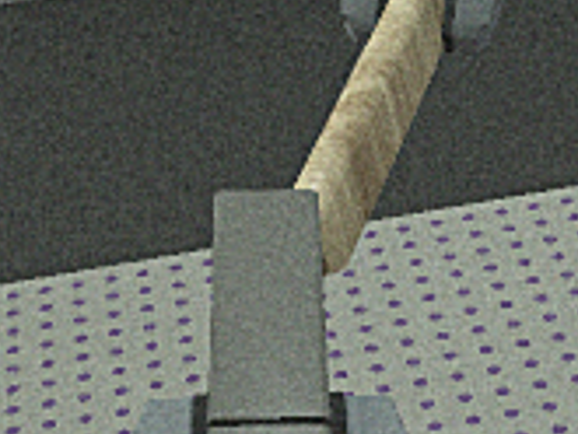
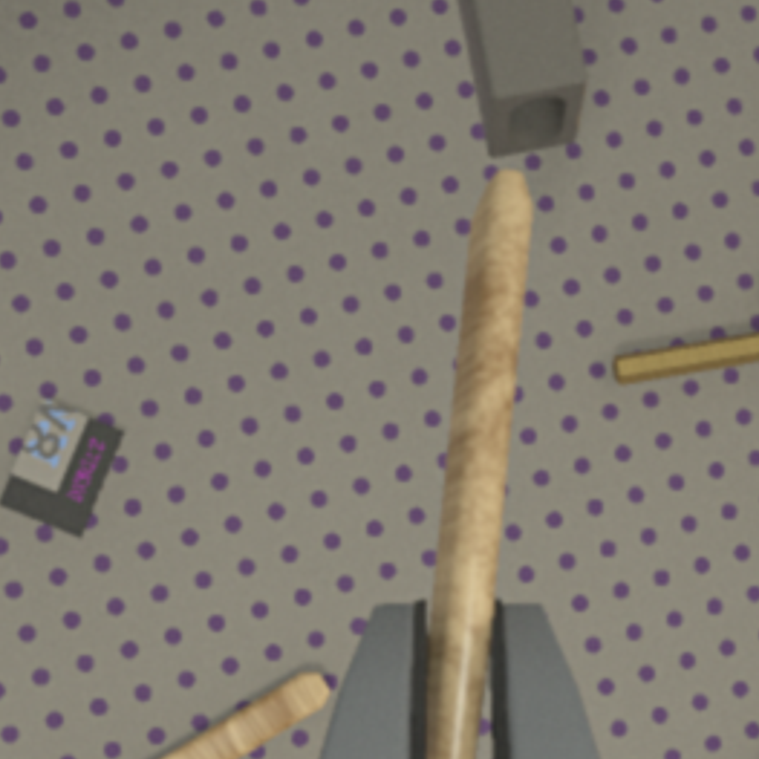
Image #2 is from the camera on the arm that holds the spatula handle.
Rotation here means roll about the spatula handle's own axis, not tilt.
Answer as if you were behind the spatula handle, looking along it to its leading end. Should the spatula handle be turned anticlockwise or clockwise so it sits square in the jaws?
anticlockwise

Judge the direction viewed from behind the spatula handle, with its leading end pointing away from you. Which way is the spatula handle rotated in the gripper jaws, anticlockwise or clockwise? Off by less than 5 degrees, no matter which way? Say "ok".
clockwise

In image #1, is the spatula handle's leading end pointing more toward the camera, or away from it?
toward
